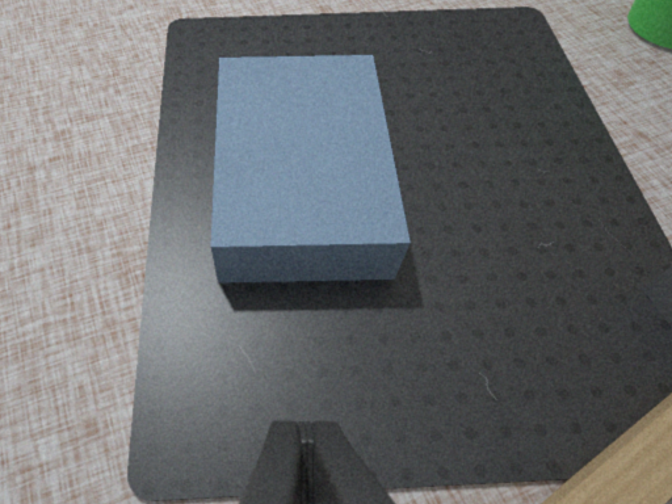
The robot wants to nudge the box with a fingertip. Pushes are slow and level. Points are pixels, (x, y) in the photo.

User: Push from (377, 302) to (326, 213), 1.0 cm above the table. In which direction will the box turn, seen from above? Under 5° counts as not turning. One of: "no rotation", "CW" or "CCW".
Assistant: no rotation
